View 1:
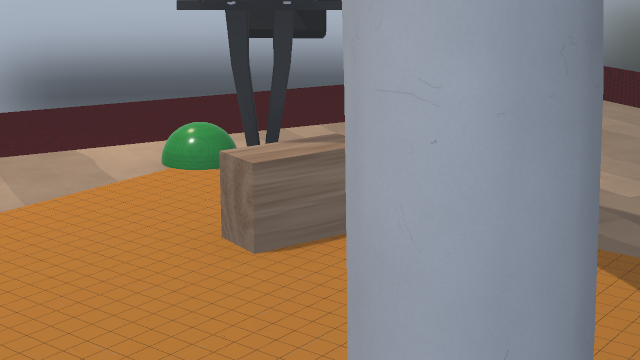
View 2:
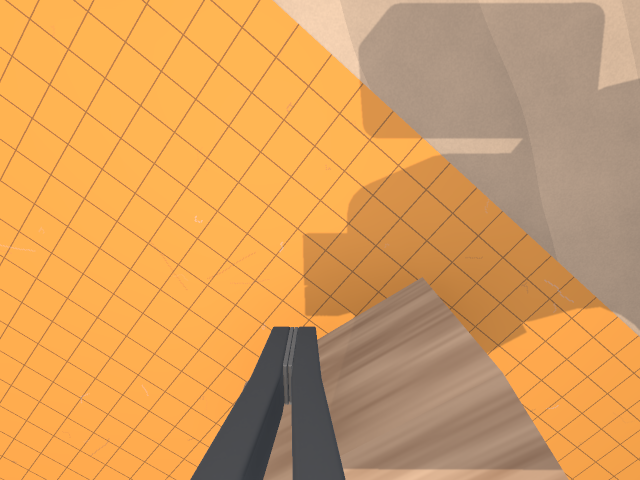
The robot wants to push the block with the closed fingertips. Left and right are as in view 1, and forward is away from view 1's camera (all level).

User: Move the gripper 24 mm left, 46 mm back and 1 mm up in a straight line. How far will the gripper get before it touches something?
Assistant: About 10 mm
